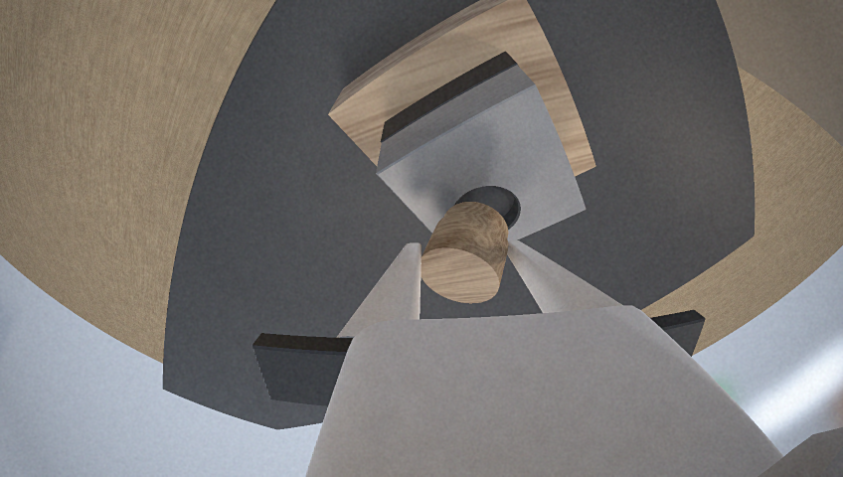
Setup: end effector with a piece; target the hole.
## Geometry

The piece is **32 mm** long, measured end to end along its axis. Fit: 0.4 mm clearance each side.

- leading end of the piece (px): [475, 227]
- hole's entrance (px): [486, 213]
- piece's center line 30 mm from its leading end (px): [459, 274]
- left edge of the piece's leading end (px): [446, 226]
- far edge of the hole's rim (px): [490, 236]
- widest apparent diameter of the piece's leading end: 63 px
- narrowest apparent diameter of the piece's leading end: 46 px
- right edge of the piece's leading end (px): [507, 228]
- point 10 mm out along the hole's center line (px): [489, 228]
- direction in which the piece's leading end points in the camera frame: [0.34, -0.68, 0.65]
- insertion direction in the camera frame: [0.00, -0.72, 0.69]
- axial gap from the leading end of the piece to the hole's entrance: 7 mm
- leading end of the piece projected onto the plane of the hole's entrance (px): [474, 216]
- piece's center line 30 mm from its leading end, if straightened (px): [484, 277]
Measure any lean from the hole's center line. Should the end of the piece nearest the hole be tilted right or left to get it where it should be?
left
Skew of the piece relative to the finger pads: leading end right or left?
right
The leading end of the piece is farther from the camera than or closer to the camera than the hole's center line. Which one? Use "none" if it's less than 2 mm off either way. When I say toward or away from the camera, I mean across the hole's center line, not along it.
none
